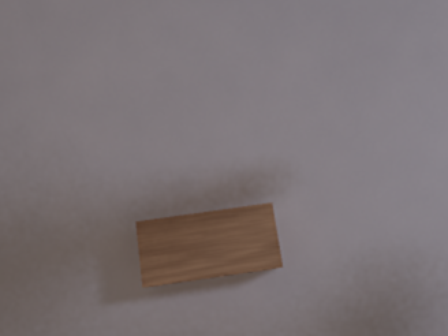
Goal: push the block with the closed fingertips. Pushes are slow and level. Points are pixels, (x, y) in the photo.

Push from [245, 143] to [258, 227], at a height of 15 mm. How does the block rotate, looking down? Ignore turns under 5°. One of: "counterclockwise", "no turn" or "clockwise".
clockwise
